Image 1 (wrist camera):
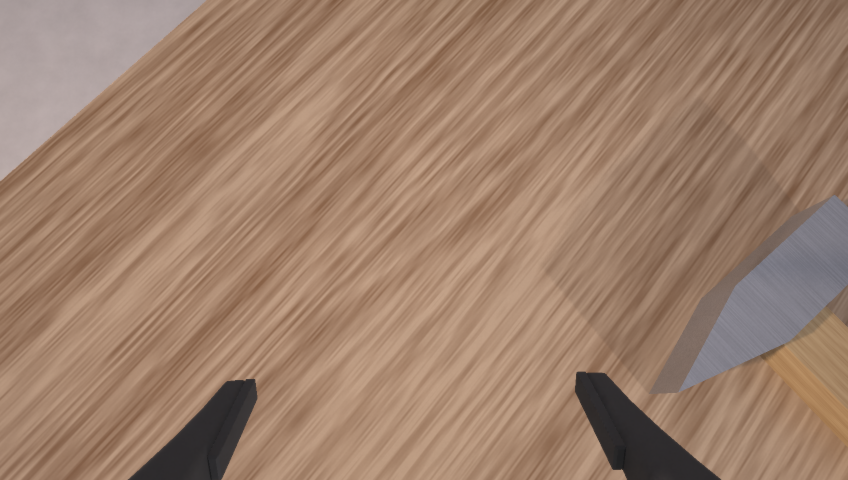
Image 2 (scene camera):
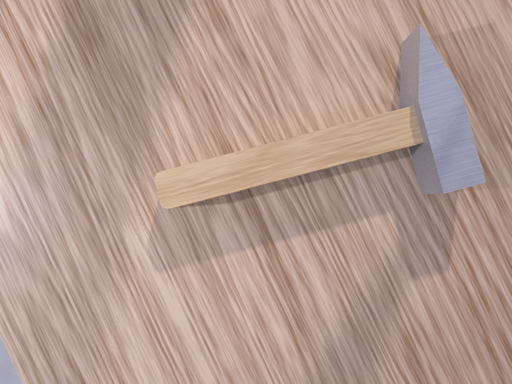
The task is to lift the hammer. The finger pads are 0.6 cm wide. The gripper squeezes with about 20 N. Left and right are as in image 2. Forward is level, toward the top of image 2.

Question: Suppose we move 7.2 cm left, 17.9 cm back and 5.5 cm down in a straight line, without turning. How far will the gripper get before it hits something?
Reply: All the way
